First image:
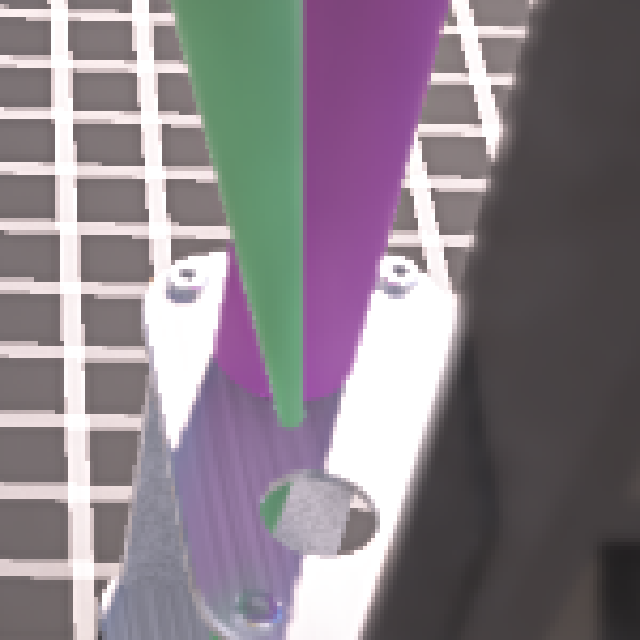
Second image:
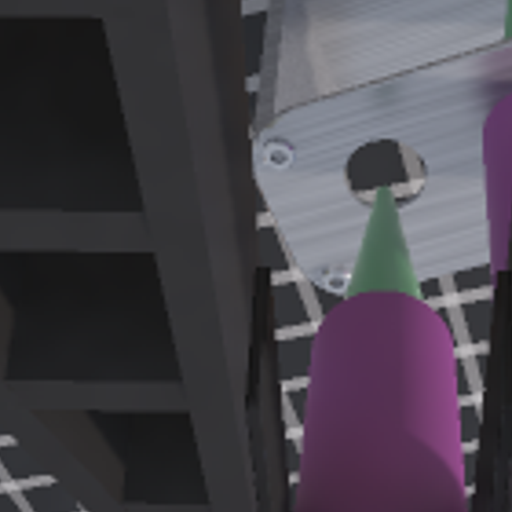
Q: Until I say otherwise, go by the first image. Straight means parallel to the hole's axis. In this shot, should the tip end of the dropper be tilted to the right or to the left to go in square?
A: It should be tilted to the left.

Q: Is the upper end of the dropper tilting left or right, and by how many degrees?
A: Left, 15 degrees

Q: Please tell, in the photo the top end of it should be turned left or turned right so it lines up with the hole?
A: right

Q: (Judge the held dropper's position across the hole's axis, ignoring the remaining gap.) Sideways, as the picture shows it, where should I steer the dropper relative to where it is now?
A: Further right

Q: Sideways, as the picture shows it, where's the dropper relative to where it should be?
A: Too far left
